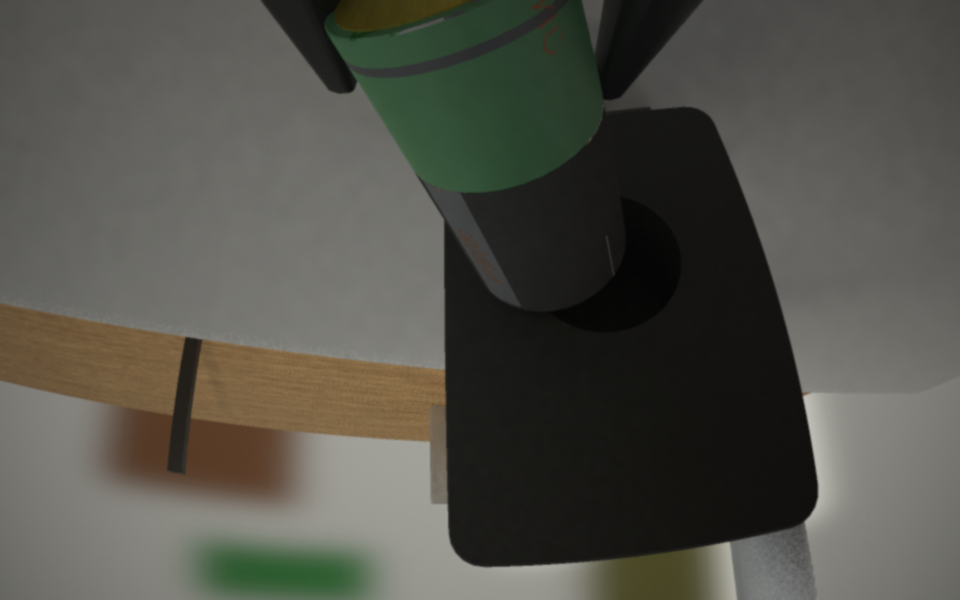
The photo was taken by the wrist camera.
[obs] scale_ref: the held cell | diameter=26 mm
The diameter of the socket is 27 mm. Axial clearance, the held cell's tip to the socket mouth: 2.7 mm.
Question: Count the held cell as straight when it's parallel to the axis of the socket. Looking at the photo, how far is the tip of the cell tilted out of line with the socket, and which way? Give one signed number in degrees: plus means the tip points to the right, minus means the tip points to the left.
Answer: 6°
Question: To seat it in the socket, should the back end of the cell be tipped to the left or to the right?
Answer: right
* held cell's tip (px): (549, 244)
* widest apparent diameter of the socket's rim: 155 px
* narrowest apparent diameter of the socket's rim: 137 px
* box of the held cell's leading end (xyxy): [477, 187, 625, 312]
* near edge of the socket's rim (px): (612, 332)
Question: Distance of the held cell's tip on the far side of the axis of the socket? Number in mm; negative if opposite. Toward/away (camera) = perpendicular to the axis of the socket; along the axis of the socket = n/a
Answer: 2.2
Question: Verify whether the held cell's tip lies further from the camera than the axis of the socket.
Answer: yes
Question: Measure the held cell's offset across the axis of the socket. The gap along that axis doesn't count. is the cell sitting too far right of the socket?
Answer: no
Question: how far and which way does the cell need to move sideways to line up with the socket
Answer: 9.1 mm right
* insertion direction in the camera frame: [0.22, 0.41, 0.88]
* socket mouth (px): (603, 258)
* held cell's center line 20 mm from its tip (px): (518, 162)
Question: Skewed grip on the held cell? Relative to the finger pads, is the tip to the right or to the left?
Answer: right
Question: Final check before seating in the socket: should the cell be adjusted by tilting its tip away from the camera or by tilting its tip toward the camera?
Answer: It should be adjusted by tilting its tip 5° away from the camera.
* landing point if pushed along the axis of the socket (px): (550, 252)
